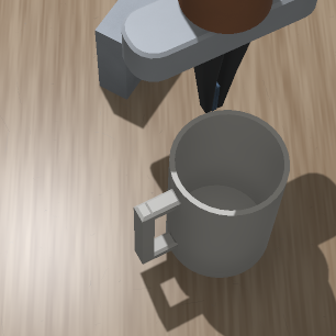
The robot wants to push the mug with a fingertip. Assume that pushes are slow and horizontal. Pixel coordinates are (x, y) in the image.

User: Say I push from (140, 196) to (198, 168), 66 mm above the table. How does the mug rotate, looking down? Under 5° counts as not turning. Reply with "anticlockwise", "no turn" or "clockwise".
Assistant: clockwise
